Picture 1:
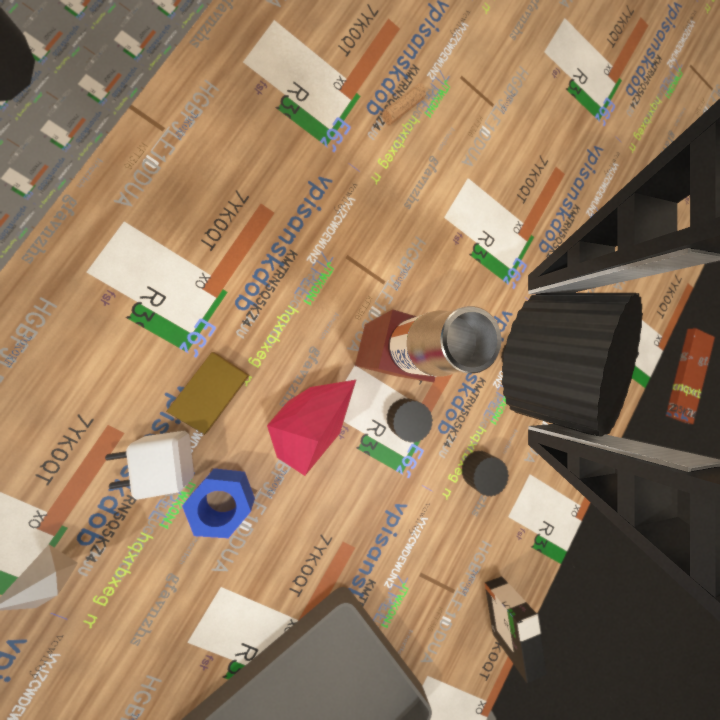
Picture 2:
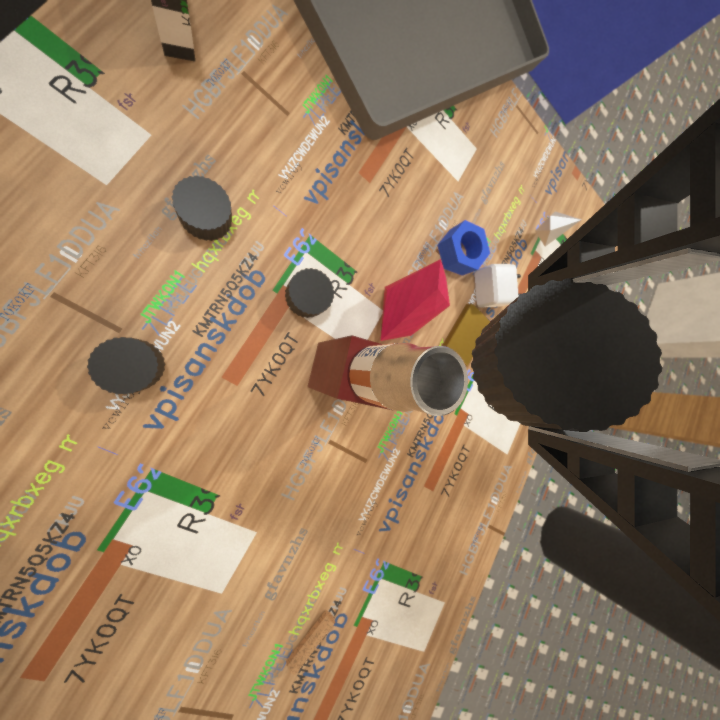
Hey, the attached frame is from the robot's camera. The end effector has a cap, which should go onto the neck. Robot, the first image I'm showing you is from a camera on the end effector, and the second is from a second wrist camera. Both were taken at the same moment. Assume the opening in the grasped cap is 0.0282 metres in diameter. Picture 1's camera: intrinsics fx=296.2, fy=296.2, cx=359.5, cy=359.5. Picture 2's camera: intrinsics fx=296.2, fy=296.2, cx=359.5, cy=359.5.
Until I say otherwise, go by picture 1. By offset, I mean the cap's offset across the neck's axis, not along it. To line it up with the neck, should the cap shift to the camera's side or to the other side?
the other side
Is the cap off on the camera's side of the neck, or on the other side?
the camera's side
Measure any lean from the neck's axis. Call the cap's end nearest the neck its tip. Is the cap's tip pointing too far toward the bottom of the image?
No
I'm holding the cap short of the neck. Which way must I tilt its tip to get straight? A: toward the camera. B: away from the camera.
B
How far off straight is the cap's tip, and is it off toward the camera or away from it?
27°, toward the camera
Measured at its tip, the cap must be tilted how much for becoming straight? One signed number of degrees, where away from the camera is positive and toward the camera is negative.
+27°
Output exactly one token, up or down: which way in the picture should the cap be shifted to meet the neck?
up
